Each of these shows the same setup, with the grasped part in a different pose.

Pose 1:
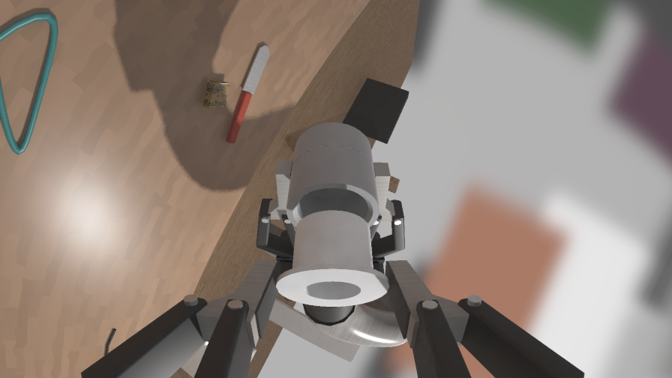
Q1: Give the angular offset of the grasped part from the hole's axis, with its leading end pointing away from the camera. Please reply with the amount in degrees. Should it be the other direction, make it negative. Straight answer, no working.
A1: 0
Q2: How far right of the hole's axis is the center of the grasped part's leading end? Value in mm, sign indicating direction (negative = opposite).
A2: 0.0
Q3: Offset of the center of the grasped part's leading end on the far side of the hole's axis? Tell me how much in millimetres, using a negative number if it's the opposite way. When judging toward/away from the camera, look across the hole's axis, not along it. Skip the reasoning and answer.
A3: 0.0
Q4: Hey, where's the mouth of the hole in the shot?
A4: (332, 214)
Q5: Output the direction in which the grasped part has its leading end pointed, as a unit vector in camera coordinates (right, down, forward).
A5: [0.00, -0.76, 0.65]

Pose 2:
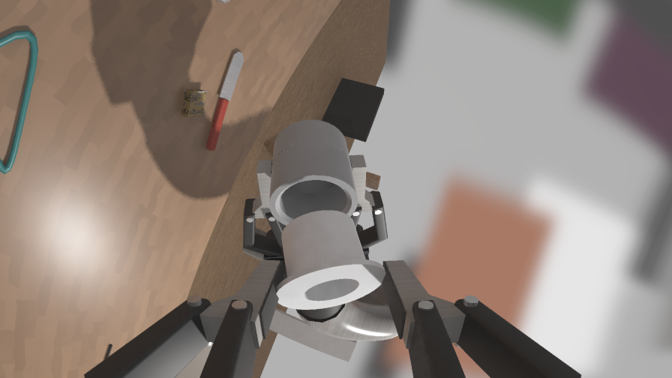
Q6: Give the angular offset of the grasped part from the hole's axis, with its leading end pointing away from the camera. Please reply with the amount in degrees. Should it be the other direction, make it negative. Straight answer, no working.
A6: 0
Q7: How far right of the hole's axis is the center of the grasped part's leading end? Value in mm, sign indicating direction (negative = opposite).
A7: 1.2
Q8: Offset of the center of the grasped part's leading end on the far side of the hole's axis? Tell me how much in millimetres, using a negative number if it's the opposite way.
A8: -2.1
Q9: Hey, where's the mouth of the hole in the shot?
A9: (313, 206)
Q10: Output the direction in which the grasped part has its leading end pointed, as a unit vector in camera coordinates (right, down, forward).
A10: [-0.23, -0.73, 0.64]

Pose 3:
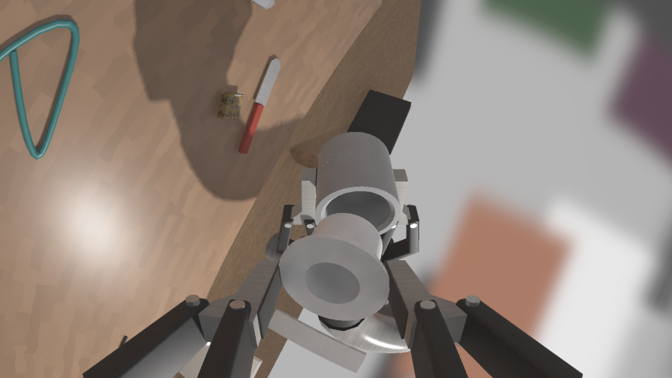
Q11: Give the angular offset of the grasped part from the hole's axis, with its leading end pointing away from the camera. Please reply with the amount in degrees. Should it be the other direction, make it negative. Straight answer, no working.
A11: 23
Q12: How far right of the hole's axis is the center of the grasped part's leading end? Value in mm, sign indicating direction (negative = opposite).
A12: -6.1
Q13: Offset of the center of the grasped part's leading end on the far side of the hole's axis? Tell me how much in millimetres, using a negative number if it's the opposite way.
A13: -0.6
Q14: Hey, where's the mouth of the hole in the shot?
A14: (358, 216)
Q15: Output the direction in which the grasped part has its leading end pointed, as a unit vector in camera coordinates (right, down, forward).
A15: [0.25, -0.41, 0.88]

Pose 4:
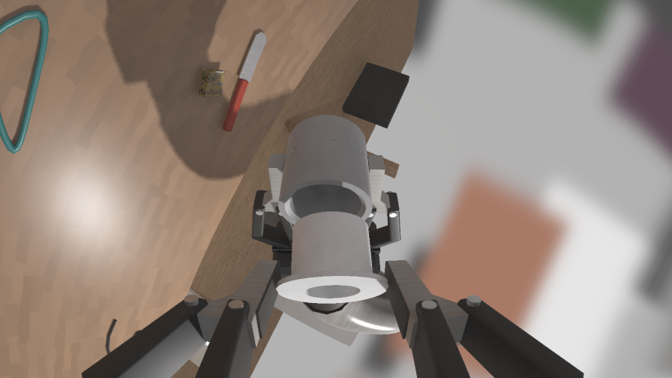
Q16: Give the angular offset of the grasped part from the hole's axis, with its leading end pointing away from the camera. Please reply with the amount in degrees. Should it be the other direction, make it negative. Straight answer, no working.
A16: -2
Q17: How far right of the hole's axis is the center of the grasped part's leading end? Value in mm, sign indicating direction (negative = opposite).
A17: 2.5
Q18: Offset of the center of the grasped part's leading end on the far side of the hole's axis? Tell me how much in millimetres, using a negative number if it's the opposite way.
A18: 0.0
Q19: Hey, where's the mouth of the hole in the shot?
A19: (325, 209)
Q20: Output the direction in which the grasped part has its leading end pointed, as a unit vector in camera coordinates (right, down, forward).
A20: [-0.04, -0.81, 0.58]

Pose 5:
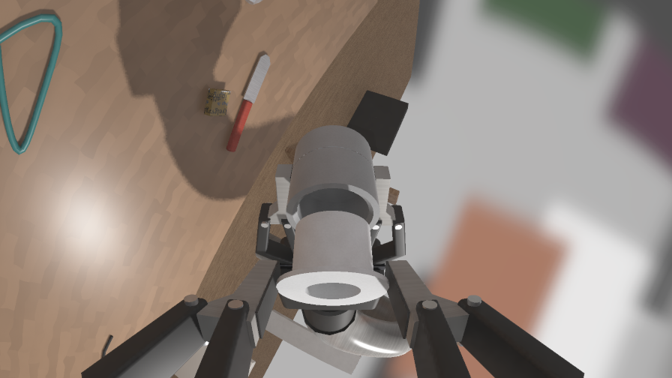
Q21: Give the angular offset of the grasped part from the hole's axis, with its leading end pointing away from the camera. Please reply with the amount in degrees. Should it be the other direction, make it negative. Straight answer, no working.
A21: -5
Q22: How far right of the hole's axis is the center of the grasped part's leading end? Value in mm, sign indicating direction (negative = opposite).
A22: -0.1
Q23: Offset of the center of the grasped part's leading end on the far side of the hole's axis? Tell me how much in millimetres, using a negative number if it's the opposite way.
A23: 0.2
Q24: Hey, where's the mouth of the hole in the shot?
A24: (333, 216)
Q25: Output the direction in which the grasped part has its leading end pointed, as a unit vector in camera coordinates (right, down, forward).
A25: [-0.01, -0.78, 0.63]

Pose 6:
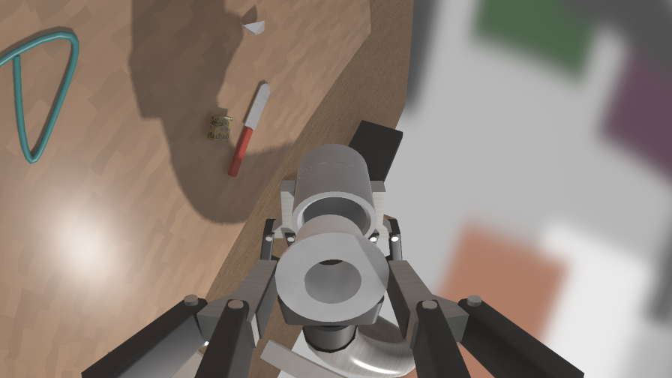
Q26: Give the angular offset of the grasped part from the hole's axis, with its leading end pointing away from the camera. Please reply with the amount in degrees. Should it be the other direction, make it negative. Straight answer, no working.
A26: 21
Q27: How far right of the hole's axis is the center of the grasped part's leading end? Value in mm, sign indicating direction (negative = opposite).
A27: -2.6
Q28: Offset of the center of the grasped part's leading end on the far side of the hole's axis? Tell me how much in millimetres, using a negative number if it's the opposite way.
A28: 0.0
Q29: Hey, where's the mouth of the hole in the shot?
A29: (334, 224)
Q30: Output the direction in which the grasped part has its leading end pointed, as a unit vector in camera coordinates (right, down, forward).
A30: [-0.07, -0.33, 0.94]

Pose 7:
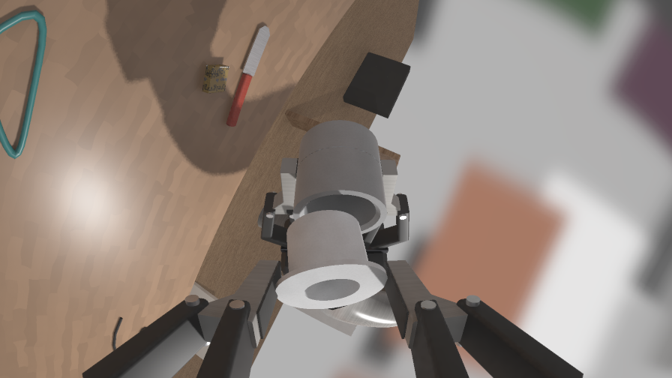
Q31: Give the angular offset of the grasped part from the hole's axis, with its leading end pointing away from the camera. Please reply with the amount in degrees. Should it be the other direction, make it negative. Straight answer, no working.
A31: 8
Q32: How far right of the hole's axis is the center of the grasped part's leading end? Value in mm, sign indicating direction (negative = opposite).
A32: -7.5
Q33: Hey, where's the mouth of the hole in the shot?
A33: (340, 217)
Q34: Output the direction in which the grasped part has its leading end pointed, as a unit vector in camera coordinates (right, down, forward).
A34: [-0.15, -0.72, 0.68]

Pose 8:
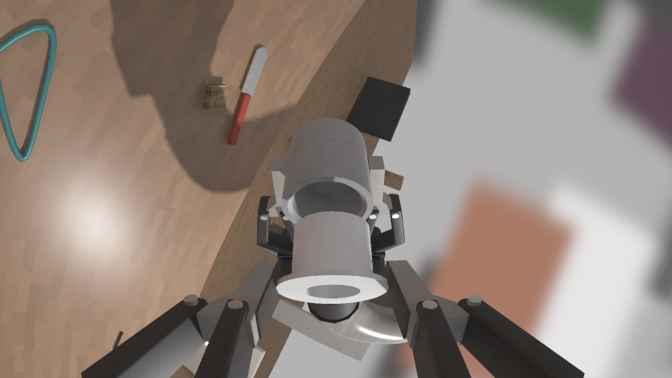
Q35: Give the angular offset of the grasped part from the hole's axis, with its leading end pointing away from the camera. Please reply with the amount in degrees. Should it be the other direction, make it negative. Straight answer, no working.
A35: -5
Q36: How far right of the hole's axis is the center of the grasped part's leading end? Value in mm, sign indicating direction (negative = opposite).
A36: 2.0
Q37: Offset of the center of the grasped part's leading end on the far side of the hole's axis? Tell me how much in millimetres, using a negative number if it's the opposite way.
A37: -0.8
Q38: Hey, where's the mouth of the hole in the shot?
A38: (327, 208)
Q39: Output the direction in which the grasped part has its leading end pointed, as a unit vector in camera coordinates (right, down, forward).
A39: [-0.02, -0.81, 0.59]
